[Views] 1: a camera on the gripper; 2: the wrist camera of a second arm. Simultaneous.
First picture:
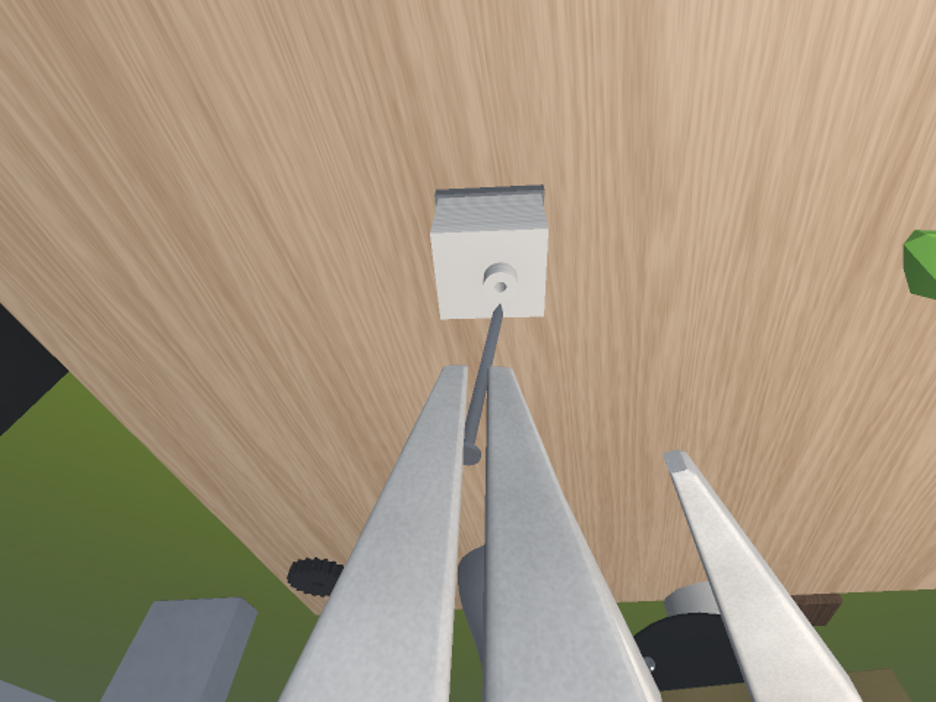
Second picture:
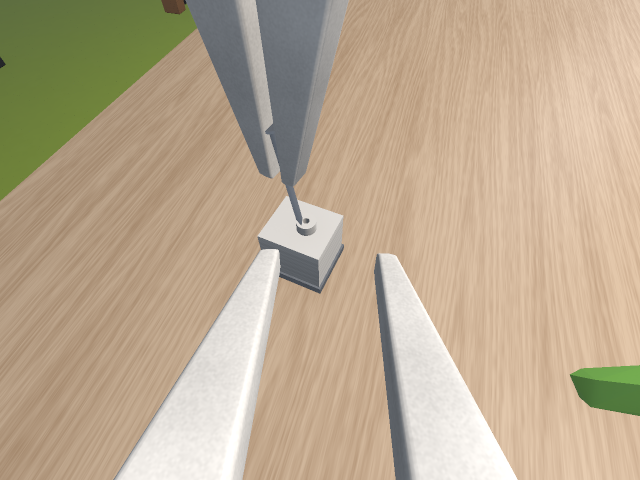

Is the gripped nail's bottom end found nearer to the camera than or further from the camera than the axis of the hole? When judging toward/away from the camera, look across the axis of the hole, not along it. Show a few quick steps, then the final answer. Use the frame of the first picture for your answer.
The first picture: tip at (500, 304), hole at (500, 287)
The second picture: tip at (301, 224), hole at (306, 220)
Let g be the gap along the axis, d the offset away from the first picture's camera, and s the offset to the right in the first picture
s ≈ -0.2 mm
In the first picture it looks 4.5 mm out along the axis: 0.53 g + 0.85 d = 4.5
In the second picture it looks -1.6 mm out along the axis: 0.64 g - 0.67 d - 0.38 s = -1.6
Solving: g = 1.8 mm, d = 4.2 mm
Answer: further
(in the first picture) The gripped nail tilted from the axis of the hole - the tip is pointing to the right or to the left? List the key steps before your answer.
Tip at (500, 304)
30 mm back along its center line: (481, 382)
If it were straight, that would be at (502, 380)
The difference has a component of 20.3 px to the left
At about 4.52 px/mm, that's 20.3 / 4.52 = 4.5 mm
Its rear end leans asin(4.5 / 30) = 9° that way, so its tip points to the right
Answer: right
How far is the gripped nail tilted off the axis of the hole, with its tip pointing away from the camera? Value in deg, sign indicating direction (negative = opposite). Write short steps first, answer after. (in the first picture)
Tip at (500, 304)
30 mm back along its center line: (481, 382)
If it were straight, that would be at (502, 380)
The difference has a component of 2.9 px further from the camera
At about 3.29 px/mm, that's 2.9 / 3.29 = 0.9 mm
Its rear end leans asin(0.9 / 30) = 2° that way, so its tip points nearer to the camera
Answer: -2
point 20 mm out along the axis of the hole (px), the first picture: (501, 332)
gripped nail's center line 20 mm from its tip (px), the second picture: (291, 191)
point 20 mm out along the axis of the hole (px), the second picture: (304, 189)
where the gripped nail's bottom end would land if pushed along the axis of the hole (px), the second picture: (301, 227)
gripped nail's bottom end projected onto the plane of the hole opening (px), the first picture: (500, 300)
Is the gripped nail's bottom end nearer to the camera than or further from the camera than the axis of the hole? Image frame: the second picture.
nearer
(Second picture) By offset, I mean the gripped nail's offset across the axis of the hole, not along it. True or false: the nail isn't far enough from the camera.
True
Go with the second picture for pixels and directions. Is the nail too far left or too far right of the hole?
left
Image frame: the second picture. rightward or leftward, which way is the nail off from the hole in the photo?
leftward
